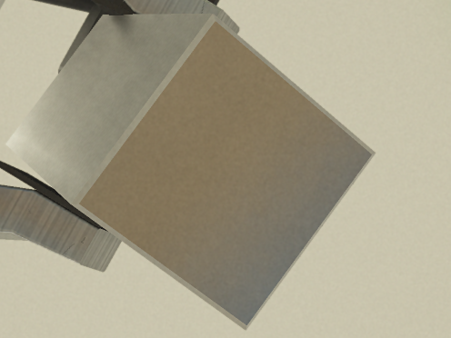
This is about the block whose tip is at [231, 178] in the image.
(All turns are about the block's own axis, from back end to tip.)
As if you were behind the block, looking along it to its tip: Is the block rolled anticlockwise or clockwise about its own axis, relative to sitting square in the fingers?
anticlockwise
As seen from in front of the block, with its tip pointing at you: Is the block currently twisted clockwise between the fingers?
yes
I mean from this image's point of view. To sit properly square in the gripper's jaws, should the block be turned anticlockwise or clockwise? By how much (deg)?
anticlockwise, 8°
